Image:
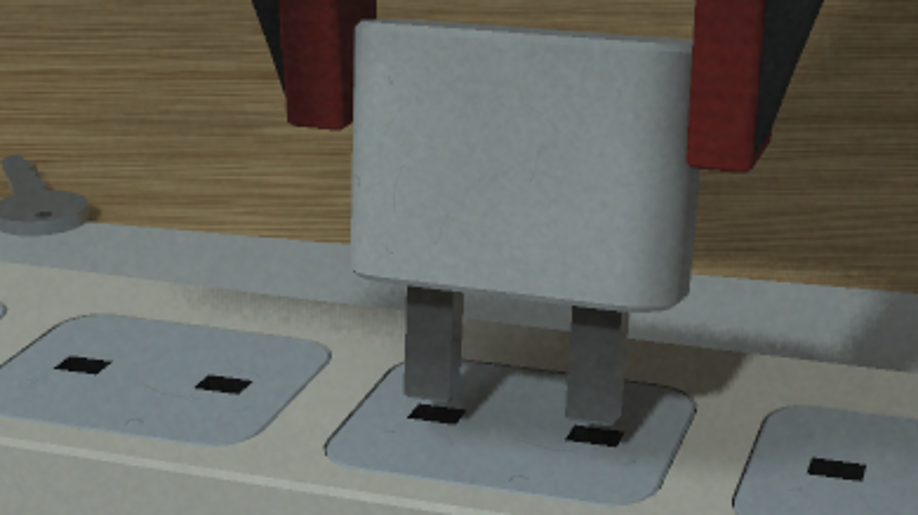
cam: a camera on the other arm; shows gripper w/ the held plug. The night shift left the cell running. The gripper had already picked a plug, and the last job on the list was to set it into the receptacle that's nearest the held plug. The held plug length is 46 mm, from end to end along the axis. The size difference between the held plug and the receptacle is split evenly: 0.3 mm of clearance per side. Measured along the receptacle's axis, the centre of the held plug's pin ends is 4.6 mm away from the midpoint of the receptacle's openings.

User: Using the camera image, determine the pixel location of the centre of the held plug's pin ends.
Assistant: [511, 408]

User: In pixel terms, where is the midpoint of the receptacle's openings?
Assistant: [515, 424]

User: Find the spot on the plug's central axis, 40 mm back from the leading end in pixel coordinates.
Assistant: [529, 85]

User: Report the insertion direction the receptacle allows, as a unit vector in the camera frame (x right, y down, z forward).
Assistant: [0.00, 0.84, 0.54]

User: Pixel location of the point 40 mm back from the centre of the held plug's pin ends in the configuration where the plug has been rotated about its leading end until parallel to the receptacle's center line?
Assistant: [510, 97]

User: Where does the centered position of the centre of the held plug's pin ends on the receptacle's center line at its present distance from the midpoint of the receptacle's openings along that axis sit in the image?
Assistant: [515, 393]

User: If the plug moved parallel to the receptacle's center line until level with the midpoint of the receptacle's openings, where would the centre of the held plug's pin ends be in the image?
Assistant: [511, 440]

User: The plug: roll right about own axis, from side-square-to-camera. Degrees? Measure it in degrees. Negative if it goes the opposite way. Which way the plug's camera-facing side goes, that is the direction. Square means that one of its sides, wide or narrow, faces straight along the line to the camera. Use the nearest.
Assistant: -18

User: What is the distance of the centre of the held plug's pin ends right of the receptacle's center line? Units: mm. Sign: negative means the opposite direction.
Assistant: -0.5

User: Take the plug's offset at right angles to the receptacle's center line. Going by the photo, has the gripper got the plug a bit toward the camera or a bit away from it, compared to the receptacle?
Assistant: A bit toward the camera, 4.6 mm.

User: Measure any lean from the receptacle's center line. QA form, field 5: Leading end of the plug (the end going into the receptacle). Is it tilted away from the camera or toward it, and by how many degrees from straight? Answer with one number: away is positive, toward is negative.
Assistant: -11°

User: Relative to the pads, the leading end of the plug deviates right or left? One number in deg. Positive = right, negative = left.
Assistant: 1

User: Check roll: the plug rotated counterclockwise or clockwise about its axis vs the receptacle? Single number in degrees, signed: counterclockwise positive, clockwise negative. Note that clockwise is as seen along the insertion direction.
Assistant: -2

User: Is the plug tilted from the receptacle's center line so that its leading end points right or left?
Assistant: Left

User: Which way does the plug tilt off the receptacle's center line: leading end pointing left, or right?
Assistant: Left

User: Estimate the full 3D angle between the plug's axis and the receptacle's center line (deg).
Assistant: 12°
